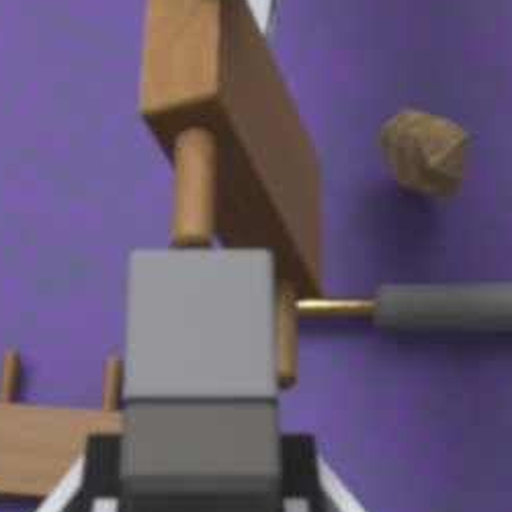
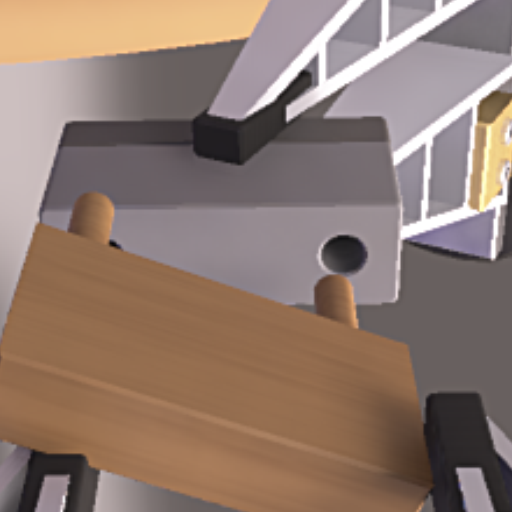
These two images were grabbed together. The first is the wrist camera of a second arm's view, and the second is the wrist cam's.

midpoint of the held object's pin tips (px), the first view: (239, 324)
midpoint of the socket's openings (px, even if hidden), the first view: (200, 366)
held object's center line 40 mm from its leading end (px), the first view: (243, 76)
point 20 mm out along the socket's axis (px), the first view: (200, 229)
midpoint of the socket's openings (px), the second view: (222, 257)
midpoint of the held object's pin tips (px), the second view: (216, 249)
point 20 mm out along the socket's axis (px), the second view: (217, 348)
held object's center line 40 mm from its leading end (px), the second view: (207, 455)
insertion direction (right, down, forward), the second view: [0.01, -0.61, 0.80]
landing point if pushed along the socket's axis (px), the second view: (217, 224)
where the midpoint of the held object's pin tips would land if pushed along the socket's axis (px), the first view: (240, 368)

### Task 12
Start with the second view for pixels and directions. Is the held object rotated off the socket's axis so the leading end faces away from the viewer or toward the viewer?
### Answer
away

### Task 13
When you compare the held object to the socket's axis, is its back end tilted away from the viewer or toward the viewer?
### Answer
toward

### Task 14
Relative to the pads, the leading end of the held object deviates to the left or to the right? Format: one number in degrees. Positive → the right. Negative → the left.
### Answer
0

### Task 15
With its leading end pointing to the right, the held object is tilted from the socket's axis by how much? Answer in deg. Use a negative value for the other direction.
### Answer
0

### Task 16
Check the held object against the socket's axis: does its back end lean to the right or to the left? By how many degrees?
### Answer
0°

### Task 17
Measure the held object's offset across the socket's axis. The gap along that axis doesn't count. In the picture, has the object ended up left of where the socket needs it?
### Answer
Yes

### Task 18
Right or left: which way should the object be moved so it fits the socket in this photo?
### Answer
right

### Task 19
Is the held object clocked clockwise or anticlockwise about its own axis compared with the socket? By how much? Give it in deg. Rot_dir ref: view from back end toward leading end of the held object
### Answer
clockwise, 22°

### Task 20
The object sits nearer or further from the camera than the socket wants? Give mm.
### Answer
Nearer, 4.5 mm.

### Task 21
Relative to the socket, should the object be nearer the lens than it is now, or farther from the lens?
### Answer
Farther

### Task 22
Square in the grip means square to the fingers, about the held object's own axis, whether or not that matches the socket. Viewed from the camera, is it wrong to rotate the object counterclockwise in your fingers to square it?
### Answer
No

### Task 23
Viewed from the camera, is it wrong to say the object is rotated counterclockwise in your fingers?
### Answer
Yes

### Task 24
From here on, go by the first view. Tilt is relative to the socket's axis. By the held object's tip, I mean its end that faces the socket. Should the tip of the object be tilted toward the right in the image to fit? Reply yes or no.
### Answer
yes

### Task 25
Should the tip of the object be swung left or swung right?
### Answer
It should be swung right.
